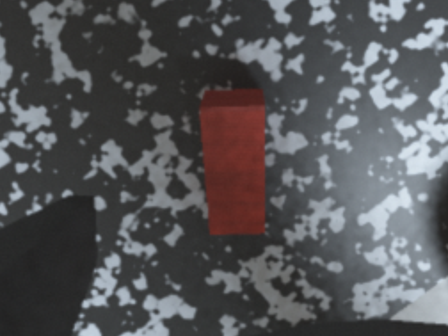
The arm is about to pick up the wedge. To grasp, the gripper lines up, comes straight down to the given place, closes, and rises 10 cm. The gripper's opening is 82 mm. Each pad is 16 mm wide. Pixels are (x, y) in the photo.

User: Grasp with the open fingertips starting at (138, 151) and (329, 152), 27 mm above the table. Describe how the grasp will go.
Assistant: The fingers miss it, and close on air.
